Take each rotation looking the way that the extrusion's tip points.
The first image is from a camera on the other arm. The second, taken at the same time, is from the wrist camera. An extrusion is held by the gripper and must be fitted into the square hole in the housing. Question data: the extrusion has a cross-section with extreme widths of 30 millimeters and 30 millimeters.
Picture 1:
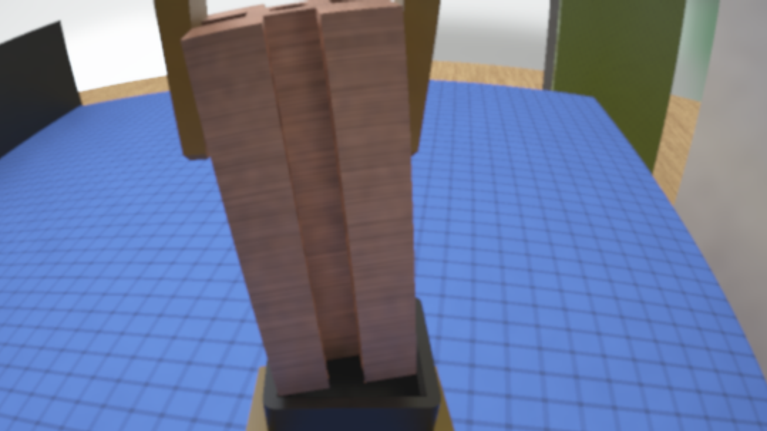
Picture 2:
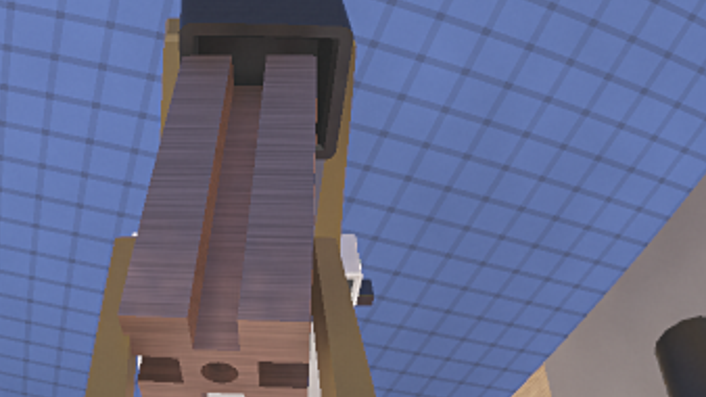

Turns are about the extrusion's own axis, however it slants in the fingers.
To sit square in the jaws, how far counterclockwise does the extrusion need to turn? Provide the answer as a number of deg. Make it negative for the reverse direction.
-6
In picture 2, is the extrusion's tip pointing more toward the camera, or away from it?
Away
